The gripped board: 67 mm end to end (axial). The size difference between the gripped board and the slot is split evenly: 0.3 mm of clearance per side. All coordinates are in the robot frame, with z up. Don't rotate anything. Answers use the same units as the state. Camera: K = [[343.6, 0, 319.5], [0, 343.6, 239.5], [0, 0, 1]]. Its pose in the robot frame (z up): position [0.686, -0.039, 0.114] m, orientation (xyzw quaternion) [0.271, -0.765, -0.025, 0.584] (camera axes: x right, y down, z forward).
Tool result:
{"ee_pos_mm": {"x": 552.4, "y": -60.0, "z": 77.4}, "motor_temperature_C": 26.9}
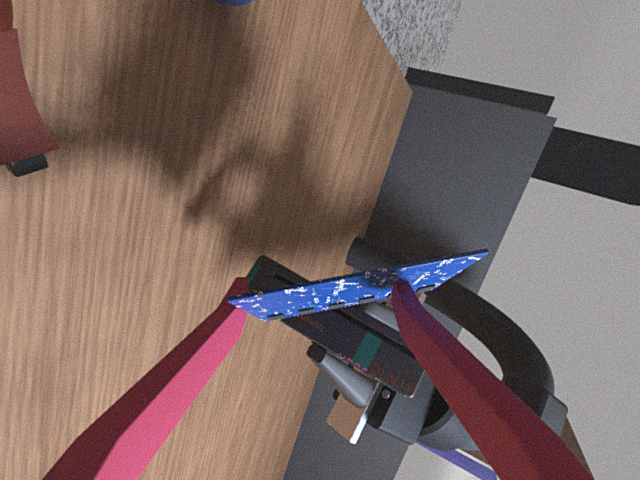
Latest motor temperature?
26.9 C

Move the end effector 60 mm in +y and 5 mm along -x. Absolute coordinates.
{"x": 547.4, "y": 0.0, "z": 77.4}

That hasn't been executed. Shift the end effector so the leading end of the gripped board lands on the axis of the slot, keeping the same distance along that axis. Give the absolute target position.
{"x": 552.5, "y": -55.6, "z": 77.1}
